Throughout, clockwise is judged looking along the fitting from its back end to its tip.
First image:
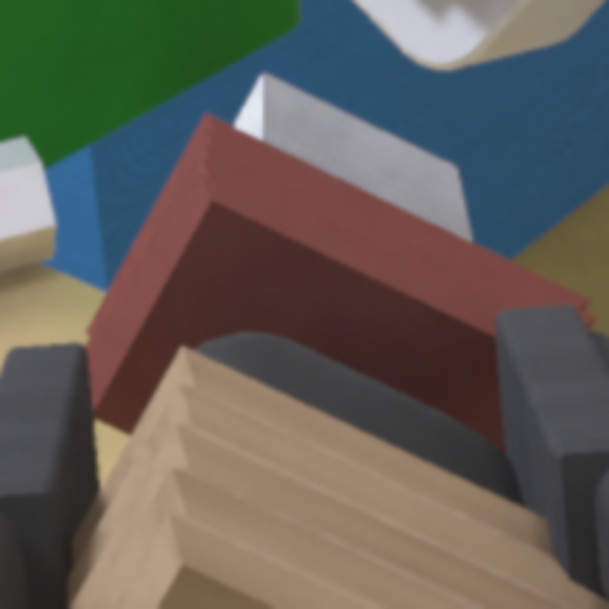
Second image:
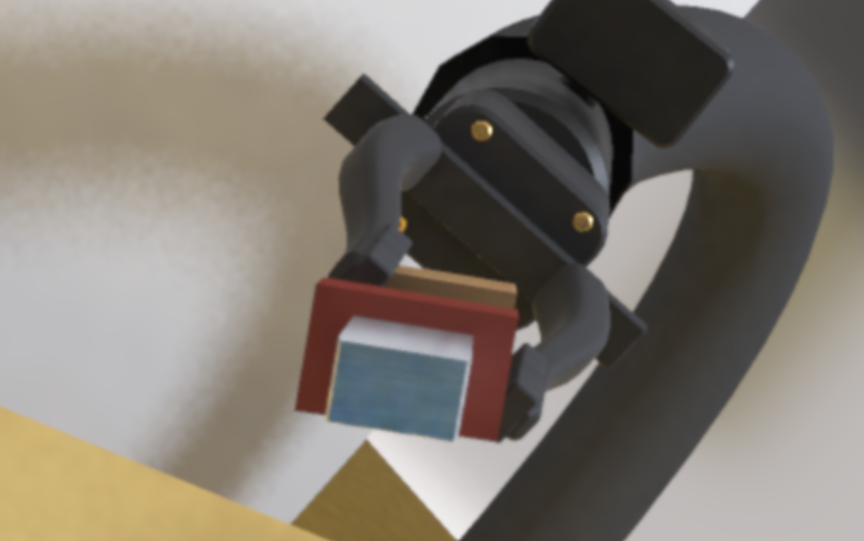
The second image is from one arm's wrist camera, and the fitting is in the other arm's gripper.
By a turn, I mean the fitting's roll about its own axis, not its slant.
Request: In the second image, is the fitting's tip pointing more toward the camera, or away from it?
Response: toward

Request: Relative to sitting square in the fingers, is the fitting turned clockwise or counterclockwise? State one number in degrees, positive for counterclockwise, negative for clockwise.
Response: -31.9

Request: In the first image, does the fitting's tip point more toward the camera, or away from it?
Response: away
